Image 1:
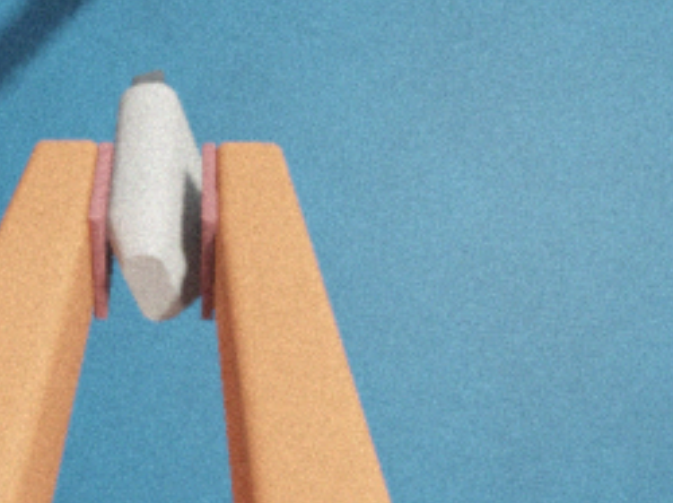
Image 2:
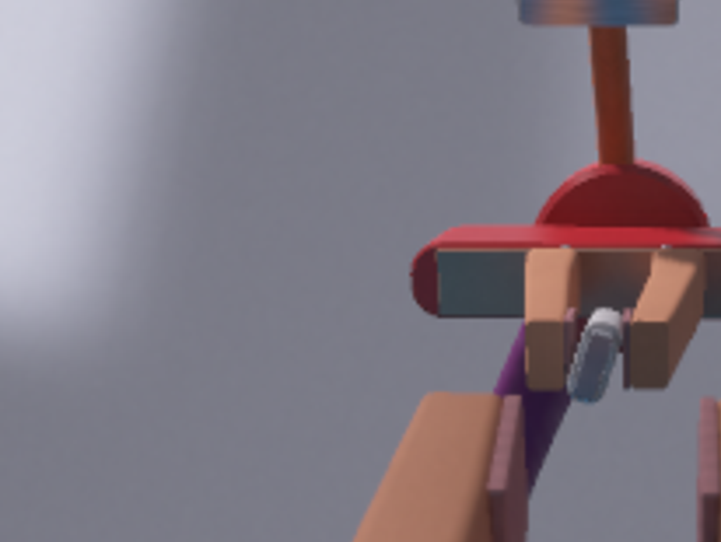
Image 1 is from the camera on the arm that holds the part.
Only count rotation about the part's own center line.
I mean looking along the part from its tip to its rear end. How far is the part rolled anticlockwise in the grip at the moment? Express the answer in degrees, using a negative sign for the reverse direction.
-18
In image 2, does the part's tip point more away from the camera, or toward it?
toward
